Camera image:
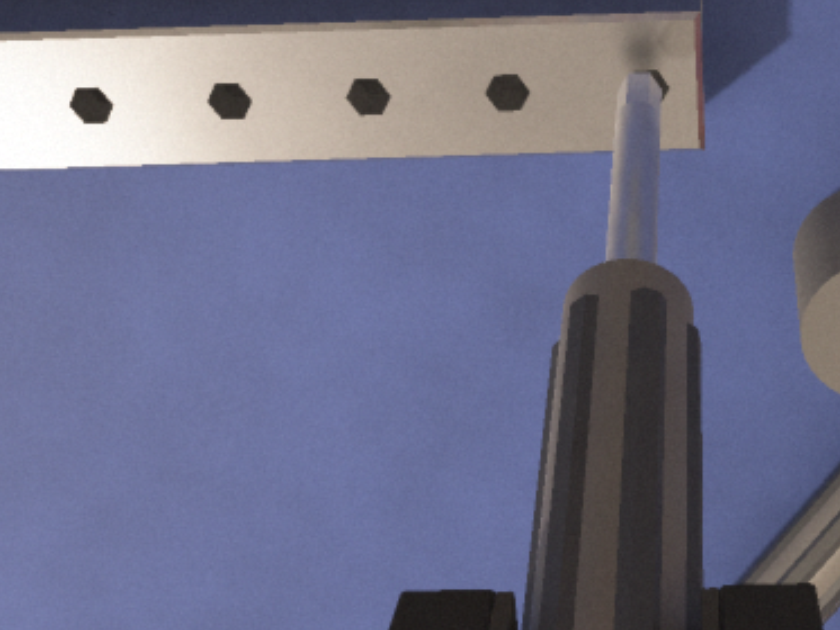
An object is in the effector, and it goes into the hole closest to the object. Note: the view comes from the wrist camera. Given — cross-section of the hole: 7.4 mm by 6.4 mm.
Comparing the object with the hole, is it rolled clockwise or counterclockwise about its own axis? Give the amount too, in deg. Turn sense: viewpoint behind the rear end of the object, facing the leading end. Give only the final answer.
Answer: Clockwise, 1°

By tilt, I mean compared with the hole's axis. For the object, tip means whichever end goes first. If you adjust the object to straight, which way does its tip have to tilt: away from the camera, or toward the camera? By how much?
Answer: Away from the camera, 4 degrees

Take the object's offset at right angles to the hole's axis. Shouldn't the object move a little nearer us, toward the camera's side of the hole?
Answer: No

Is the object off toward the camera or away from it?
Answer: toward

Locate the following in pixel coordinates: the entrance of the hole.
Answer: [647, 88]

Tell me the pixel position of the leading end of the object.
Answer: [639, 88]

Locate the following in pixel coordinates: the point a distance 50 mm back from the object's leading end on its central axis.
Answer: [630, 271]

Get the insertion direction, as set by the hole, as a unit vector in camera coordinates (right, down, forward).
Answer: [0.00, -0.51, 0.86]

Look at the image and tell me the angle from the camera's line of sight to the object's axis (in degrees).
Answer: 29°

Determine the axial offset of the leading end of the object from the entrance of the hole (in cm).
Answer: 0.71 cm

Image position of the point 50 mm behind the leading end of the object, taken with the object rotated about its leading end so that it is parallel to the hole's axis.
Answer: [628, 246]

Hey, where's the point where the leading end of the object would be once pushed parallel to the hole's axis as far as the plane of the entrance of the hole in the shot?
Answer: [641, 70]
